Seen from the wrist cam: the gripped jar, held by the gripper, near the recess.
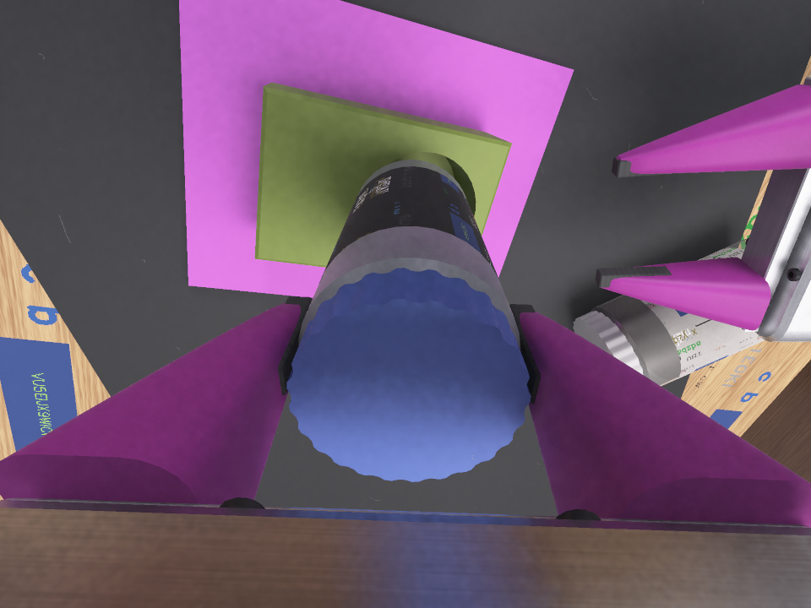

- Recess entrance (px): (421, 211)
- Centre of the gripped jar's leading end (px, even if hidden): (411, 217)
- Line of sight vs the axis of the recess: 22 degrees
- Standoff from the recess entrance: 11.3 mm
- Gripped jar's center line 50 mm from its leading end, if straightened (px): (441, 267)
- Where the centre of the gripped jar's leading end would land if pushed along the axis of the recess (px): (406, 209)
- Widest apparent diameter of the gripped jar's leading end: 104 px
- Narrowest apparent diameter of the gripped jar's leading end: 101 px
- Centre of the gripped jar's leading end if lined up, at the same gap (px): (426, 219)
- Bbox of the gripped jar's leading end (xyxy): [359, 164, 463, 265]
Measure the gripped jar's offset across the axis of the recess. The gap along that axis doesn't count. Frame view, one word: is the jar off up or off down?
up
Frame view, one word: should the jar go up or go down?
down
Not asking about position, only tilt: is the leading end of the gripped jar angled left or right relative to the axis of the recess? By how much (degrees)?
Right, 12 degrees
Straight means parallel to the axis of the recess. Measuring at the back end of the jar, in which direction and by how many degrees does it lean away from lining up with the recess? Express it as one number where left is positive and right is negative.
+12°
